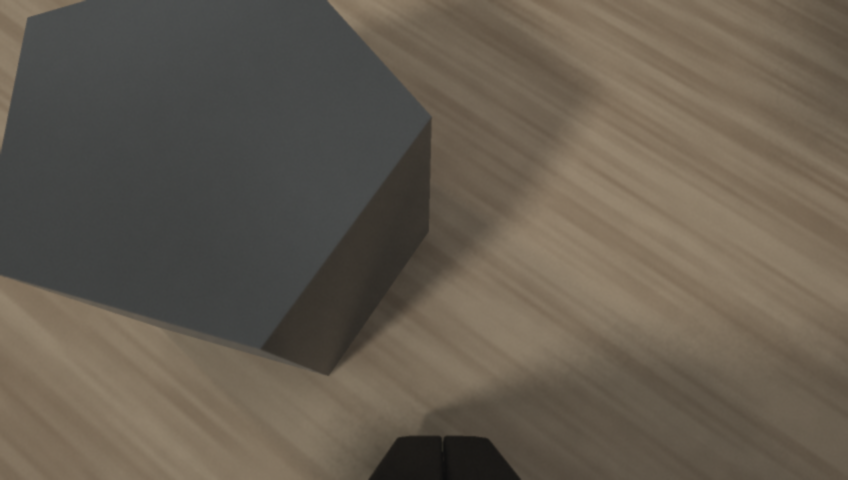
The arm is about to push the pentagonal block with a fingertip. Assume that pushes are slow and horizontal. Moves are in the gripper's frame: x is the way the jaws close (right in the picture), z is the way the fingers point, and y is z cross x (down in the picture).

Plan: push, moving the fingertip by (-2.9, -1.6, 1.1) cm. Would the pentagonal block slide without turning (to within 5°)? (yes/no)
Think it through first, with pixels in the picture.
The push goes from (442, 444) to (275, 322).
In the picture, it goes mostly left.
The center of mass is at (251, 195). Projected to the push's height, it's at (279, 230).
The push's line passes below the center of mass.
Pushing left, below the center of mass, turns it clockwise.
Answer: no
